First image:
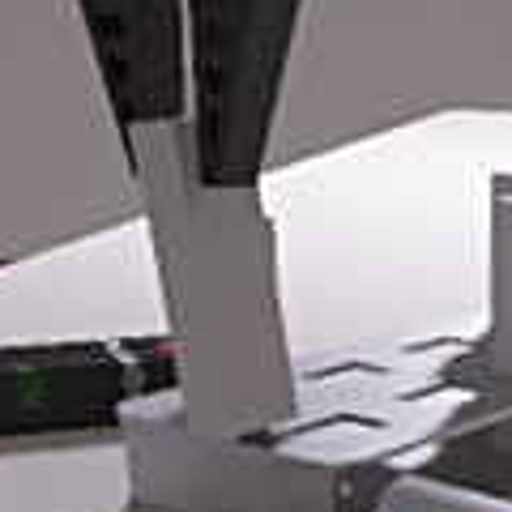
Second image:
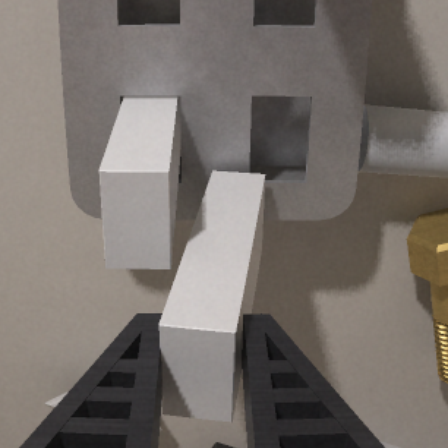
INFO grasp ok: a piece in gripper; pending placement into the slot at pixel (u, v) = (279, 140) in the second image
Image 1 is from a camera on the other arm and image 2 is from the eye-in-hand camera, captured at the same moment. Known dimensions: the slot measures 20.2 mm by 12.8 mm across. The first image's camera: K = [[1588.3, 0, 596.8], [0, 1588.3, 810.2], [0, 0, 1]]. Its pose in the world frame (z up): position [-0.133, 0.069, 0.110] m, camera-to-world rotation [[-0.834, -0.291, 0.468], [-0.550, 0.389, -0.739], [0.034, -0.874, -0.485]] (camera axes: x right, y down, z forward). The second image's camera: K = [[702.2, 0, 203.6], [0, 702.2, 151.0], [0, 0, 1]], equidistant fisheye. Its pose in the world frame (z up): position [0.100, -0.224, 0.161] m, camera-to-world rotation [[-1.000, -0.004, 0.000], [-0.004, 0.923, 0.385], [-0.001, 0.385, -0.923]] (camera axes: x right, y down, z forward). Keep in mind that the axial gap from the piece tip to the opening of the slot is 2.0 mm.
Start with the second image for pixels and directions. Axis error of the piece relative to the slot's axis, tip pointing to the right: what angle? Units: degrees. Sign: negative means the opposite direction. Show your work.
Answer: Tip at (237, 210)
50 mm back along its center line: (203, 352)
If it were straight, that would be at (250, 354)
The difference has a component of 46.7 px to the left
At about 6.22 px/mm, that's 46.7 / 6.22 = 7.5 mm
Its back end leans asin(7.5 / 50) = 9° that way, so its tip points to the right
=> 9

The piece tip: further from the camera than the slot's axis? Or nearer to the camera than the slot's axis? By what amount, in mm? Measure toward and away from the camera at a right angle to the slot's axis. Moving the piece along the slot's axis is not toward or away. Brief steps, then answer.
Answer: The second image: tip at (237, 210), slot at (279, 140)
The first image: tip at (245, 427), slot at (335, 428)
Let g be the gap along the axis, d the offset away from the second image's camera, and s the offset to the right in the second image
s ≈ -11.6 mm
In the second image it looks 12.6 mm out along the axis: 0.38 g + 0.92 d + 0.09 s = 12.6
In the first image it looks 0.3 mm out along the axis: 0.96 g - 0.23 d - 0.14 s = 0.3
Solving: g = 2.0 mm, d = 14.0 mm
=> 14.0 mm further
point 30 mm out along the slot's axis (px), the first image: (327, 273)
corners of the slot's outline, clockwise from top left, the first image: (276, 433), (344, 412), (392, 423), (325, 445)
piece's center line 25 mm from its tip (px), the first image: (221, 294)
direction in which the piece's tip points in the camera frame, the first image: [0.10, 0.91, 0.41]
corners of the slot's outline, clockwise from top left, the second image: (251, 95), (311, 96), (306, 183), (249, 183)
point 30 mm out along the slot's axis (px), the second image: (296, 203)
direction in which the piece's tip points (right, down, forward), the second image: [0.15, -0.38, 0.91]
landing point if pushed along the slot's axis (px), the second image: (237, 206)
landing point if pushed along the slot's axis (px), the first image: (246, 437)

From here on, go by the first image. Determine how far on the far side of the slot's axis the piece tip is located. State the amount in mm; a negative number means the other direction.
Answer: -5.4

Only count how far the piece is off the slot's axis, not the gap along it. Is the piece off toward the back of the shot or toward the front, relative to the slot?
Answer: Toward the front

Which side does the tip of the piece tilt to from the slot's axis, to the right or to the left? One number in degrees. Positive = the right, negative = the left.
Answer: 6

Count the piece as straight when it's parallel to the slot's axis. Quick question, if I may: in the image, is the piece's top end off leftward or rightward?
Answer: It is off 6° leftward.
